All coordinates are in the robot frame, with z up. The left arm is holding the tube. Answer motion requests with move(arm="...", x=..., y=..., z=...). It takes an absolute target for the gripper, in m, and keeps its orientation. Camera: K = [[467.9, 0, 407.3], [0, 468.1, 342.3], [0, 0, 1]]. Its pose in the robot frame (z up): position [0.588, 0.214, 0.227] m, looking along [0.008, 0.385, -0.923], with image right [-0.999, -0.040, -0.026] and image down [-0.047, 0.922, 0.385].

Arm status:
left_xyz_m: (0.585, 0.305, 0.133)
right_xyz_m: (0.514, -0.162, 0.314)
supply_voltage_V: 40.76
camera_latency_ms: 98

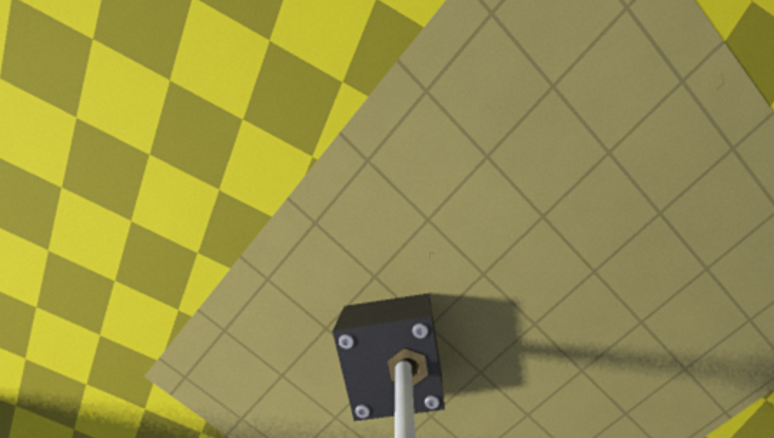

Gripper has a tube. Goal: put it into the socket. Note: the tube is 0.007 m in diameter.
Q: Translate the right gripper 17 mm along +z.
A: move(arm="right", x=0.514, y=-0.162, z=0.331)

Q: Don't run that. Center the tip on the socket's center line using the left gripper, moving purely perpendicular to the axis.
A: move(arm="left", x=0.583, y=0.306, z=0.133)
